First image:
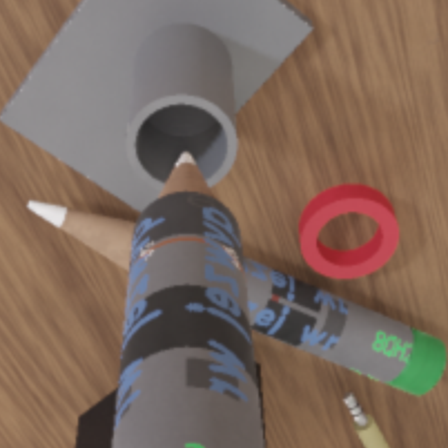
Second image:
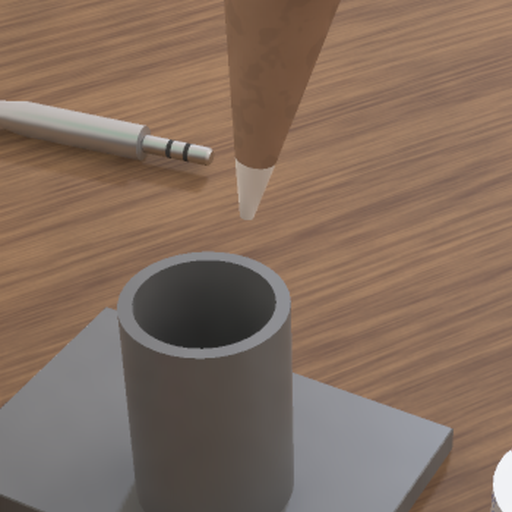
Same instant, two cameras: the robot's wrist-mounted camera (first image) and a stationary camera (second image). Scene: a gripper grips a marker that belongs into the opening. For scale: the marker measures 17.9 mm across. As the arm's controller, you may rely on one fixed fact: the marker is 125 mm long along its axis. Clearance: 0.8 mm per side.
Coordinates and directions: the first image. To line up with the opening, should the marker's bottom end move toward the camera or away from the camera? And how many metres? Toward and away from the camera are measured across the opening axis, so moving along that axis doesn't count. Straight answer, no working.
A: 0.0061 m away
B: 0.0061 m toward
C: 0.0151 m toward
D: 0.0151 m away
A
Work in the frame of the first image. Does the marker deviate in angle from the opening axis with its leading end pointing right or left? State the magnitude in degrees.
0°
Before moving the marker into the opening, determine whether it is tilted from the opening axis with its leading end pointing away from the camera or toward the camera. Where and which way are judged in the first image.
Away
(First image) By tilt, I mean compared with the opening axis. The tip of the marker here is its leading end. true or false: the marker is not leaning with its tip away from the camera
false
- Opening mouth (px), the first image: (181, 146)
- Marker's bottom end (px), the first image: (186, 157)
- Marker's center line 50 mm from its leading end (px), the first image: (187, 282)
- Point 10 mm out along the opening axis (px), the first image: (181, 172)
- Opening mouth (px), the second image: (204, 303)
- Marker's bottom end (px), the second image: (246, 216)
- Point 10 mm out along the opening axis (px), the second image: (200, 243)
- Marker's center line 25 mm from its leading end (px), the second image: (272, 47)
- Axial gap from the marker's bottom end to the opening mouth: 0.0144 m
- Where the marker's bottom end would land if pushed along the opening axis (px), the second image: (250, 302)
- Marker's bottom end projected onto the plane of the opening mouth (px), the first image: (186, 120)
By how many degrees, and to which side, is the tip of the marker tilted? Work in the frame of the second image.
9° to the left
